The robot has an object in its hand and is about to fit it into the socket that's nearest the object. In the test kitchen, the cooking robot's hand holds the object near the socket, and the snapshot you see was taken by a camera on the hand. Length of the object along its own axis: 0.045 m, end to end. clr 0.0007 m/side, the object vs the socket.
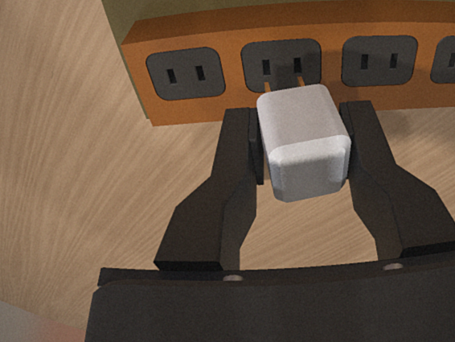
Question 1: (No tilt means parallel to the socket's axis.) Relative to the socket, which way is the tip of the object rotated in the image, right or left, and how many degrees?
Left, 10 degrees
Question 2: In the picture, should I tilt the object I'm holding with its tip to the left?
No
